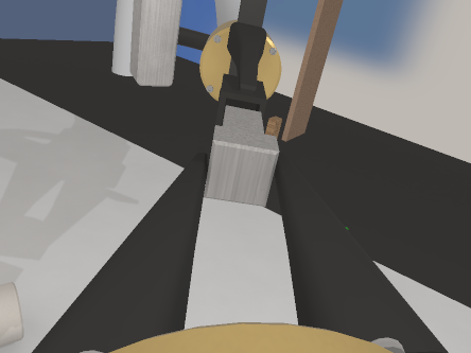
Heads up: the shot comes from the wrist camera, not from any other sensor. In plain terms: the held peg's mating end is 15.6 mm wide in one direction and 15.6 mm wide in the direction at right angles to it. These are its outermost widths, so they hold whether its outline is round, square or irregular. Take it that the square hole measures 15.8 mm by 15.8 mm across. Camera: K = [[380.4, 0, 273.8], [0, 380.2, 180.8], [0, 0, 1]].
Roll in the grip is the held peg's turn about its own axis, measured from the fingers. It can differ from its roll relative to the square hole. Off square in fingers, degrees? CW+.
+11°
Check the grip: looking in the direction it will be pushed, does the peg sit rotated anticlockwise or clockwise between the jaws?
It sits rotated clockwise between the jaws.
